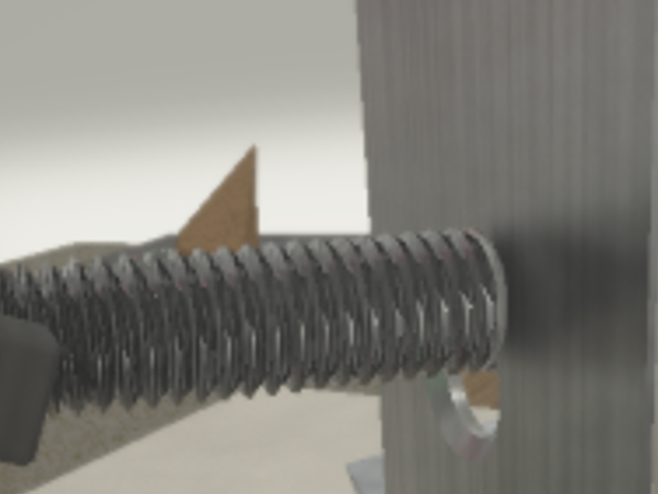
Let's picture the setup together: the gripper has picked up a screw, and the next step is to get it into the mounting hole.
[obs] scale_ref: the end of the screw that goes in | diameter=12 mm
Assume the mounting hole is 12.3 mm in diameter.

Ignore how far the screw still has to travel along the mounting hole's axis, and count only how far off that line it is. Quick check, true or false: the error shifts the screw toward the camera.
True
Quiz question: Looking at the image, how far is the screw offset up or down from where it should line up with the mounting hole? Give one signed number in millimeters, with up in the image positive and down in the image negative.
+6 mm
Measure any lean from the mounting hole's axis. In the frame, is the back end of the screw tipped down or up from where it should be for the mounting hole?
up
